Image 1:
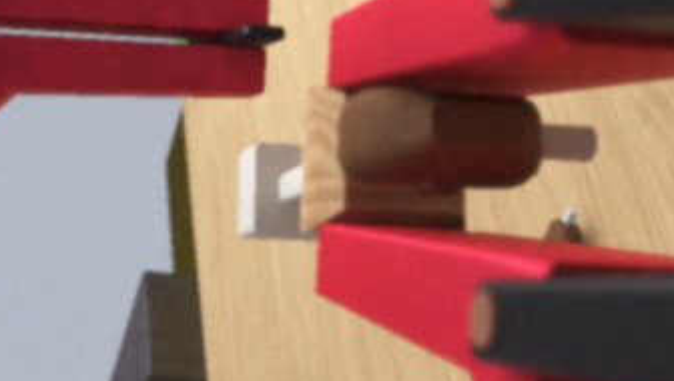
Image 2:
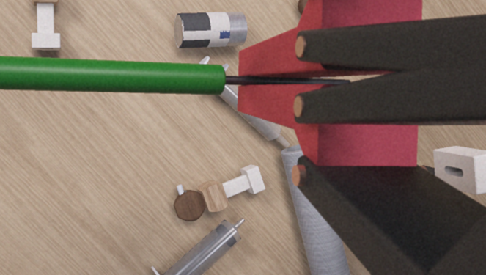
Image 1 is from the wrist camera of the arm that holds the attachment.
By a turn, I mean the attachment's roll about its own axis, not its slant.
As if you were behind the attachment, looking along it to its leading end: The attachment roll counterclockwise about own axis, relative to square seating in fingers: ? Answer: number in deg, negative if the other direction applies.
0.3
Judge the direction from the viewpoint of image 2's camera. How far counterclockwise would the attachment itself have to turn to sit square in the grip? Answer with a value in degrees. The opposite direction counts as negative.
0.3
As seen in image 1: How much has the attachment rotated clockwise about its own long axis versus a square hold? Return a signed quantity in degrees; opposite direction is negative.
-0.3
